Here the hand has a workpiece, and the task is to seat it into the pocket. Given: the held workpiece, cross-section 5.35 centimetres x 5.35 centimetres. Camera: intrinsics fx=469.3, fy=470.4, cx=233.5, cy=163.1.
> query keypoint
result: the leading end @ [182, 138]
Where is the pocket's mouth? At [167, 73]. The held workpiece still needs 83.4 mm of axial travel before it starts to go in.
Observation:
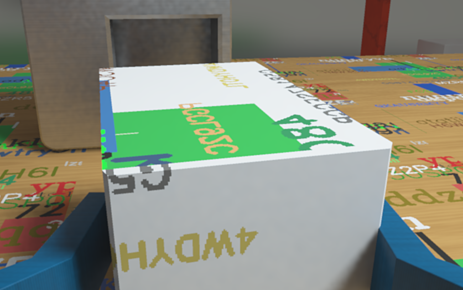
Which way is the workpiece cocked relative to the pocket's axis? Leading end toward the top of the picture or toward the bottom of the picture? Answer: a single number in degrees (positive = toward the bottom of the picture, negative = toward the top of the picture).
-1
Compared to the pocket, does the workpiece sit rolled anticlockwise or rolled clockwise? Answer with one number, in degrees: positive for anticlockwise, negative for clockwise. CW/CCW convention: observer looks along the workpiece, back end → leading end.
0
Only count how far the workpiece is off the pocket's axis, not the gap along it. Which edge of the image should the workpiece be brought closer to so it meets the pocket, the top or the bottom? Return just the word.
top
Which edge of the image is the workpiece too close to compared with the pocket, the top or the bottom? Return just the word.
bottom
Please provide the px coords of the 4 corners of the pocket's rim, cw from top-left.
[109, 19], [218, 18], [219, 121], [118, 126]
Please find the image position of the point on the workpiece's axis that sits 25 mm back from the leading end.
[195, 163]
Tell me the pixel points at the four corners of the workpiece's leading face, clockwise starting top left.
[102, 70], [252, 63], [249, 194], [116, 210]
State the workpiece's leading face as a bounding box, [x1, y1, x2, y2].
[102, 63, 252, 210]
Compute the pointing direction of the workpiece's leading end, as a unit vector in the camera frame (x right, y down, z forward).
[-0.26, -0.37, 0.89]
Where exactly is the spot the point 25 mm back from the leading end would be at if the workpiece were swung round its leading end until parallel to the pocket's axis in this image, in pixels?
[189, 162]
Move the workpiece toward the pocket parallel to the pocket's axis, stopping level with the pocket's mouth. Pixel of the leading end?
[168, 89]
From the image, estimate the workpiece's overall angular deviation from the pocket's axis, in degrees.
4
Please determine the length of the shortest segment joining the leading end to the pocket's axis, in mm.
9
